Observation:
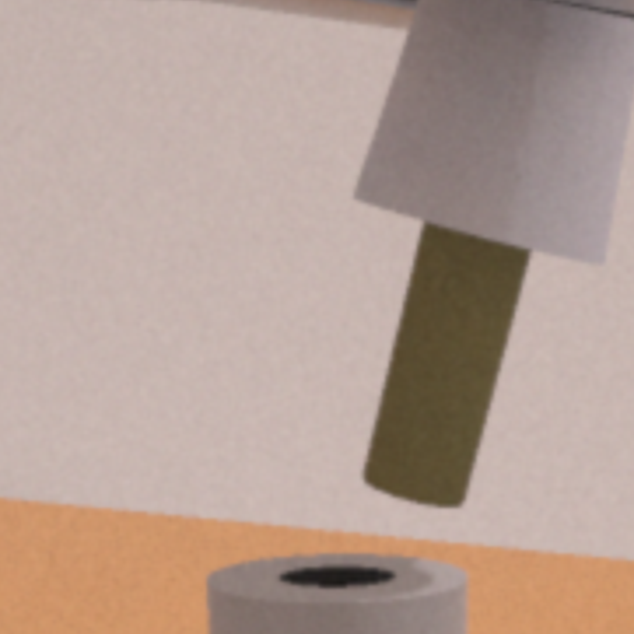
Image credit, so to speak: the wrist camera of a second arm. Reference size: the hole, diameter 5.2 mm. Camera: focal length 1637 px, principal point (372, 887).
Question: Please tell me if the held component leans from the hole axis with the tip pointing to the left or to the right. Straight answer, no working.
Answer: left

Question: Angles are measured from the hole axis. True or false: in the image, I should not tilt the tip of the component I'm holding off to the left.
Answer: True

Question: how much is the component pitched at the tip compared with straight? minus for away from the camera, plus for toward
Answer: -3°

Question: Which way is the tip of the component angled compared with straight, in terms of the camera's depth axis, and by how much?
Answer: Away from the camera, 3°
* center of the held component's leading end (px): (412, 492)
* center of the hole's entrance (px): (337, 576)
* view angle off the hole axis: 79°
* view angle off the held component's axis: 80°
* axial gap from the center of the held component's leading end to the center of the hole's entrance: 3.7 mm
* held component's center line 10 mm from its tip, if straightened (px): (412, 242)
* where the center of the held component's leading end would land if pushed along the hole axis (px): (412, 577)
